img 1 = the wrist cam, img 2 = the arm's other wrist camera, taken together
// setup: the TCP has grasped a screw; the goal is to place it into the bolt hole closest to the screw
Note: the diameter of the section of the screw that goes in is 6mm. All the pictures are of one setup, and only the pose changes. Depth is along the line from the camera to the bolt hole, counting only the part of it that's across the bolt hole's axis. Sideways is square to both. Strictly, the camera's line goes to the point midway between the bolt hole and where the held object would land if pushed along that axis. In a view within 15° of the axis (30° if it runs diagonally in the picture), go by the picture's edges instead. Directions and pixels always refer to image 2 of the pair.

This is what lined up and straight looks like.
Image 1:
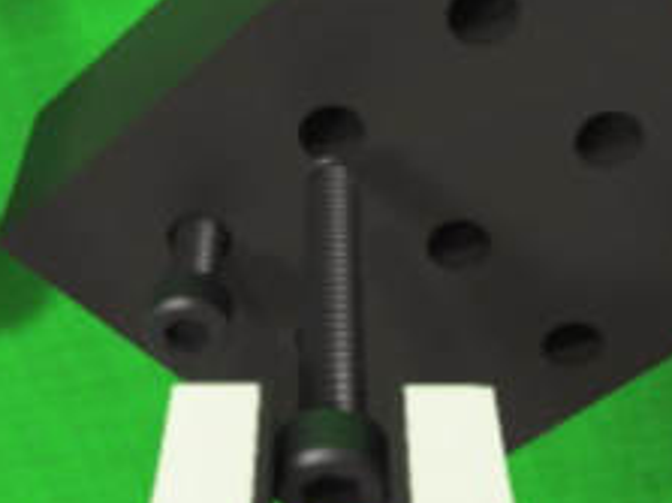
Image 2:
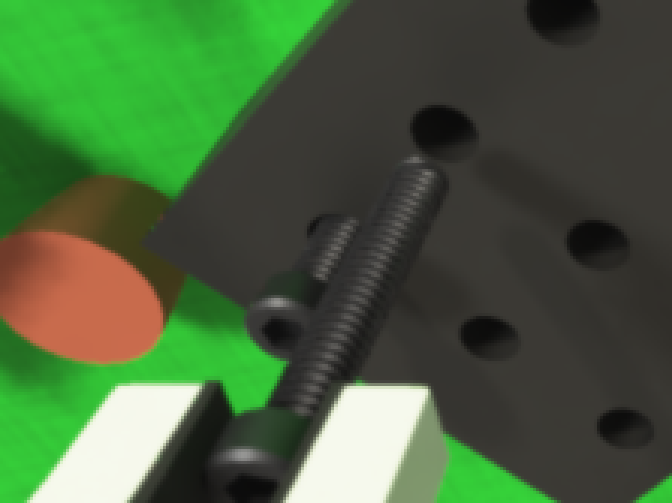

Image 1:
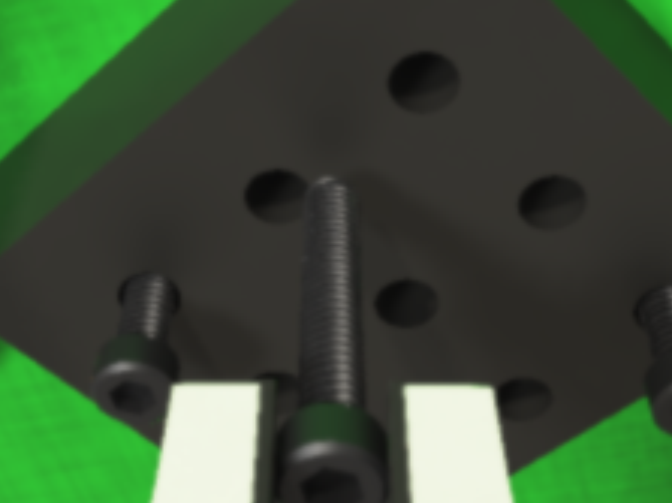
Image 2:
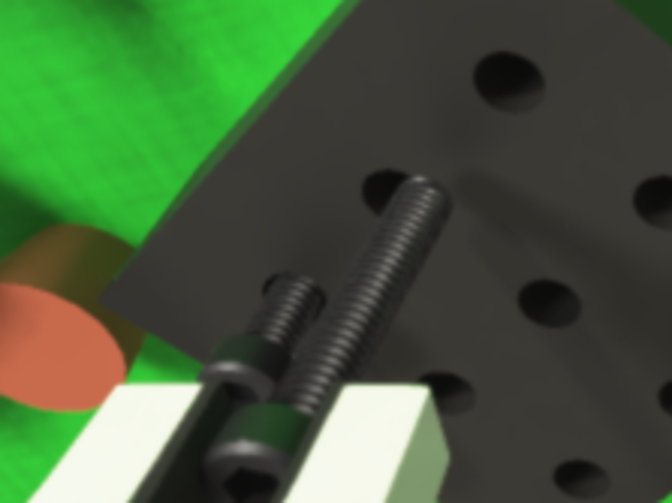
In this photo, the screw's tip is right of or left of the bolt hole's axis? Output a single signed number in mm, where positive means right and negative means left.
3
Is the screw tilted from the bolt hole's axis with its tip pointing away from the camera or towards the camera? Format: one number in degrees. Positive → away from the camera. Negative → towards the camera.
3
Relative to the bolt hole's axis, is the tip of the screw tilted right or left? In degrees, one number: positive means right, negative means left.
2

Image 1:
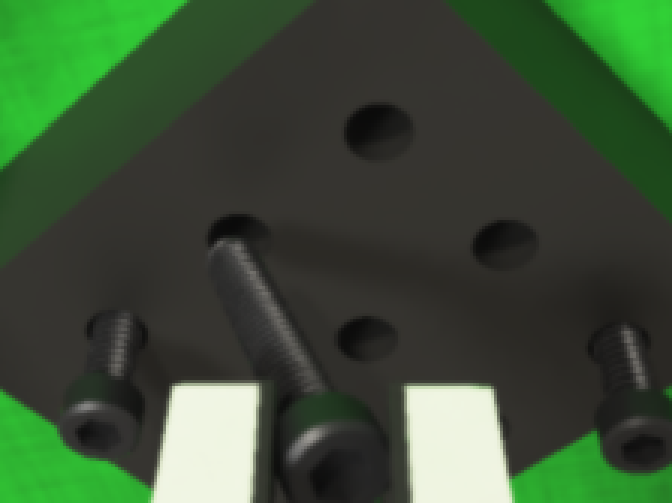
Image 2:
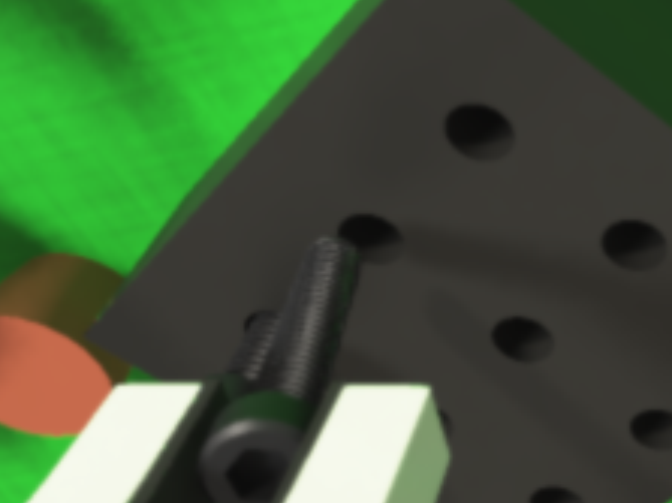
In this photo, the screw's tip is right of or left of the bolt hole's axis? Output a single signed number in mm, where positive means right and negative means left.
-2
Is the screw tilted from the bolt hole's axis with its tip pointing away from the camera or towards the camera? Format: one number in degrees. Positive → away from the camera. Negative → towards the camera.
22
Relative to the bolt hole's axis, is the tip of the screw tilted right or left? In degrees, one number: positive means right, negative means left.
-4

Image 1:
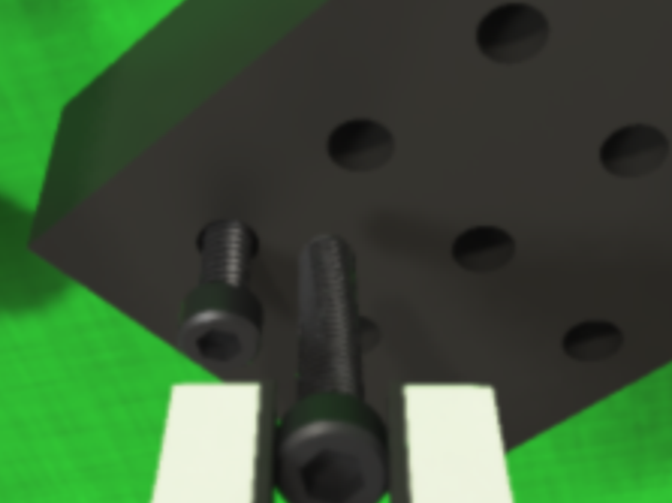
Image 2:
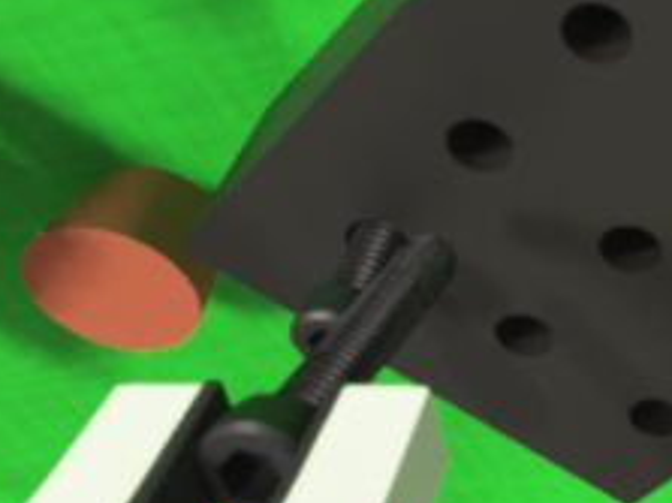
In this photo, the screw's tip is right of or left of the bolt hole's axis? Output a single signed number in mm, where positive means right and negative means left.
0
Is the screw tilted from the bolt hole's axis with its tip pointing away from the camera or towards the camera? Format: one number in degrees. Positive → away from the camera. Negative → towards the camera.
17
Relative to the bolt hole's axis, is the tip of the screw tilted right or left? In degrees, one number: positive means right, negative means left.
8
